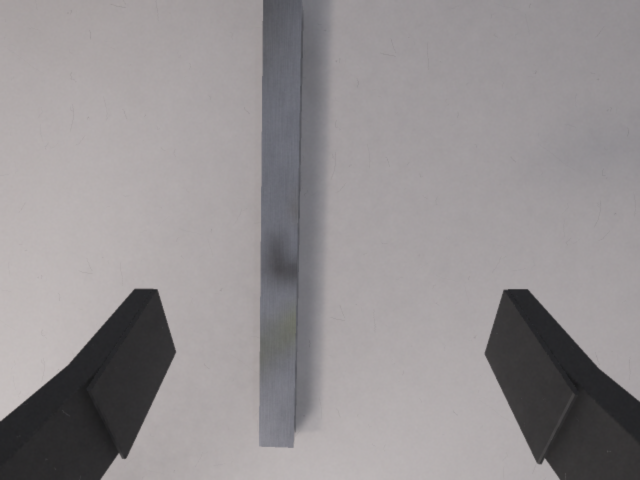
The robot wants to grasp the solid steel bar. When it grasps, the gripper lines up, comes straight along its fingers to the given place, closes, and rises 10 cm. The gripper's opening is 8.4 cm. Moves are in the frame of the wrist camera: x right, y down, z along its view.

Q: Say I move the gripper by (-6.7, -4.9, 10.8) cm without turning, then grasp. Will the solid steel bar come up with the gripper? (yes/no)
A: no

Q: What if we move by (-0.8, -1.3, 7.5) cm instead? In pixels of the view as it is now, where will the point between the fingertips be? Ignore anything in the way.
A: (307, 257)

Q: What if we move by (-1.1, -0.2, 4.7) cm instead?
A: (297, 290)

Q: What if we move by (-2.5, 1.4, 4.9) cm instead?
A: (262, 330)

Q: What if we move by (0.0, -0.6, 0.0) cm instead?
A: (328, 297)

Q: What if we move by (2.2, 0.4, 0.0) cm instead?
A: (412, 339)

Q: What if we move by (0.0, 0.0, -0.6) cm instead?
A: (329, 328)

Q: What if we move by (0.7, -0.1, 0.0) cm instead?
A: (354, 320)

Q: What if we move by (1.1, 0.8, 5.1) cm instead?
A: (352, 312)
